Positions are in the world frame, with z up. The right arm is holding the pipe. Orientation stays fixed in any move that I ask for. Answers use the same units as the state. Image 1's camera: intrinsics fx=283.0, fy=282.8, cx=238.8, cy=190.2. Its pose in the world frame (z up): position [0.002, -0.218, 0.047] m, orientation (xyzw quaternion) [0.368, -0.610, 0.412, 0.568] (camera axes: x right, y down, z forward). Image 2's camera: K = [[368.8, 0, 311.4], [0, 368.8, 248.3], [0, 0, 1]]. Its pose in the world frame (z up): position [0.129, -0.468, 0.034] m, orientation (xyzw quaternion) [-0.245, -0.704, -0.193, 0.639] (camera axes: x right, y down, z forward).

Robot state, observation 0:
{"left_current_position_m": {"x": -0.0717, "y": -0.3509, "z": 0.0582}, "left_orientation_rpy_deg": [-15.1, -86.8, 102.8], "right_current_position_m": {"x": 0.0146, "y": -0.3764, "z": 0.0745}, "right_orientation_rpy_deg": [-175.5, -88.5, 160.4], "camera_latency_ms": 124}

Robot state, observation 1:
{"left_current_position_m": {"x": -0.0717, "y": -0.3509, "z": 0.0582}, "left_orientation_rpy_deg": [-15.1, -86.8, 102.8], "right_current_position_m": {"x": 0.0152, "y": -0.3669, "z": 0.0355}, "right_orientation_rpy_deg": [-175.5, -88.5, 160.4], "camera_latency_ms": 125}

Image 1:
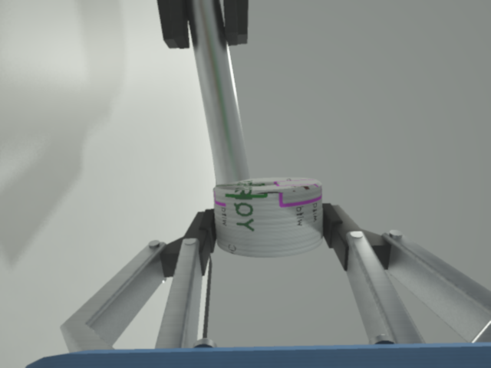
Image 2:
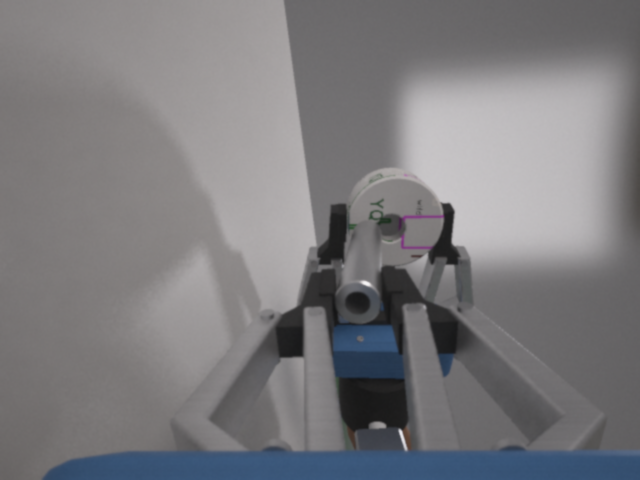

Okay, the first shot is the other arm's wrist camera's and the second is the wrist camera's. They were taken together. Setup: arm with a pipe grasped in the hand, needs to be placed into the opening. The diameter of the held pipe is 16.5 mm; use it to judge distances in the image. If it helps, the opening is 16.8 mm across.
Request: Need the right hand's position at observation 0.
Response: {"x": 0.0146, "y": -0.3764, "z": 0.0745}
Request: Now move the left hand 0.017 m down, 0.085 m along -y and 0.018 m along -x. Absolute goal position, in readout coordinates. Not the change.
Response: {"x": -0.0897, "y": -0.4359, "z": 0.0412}
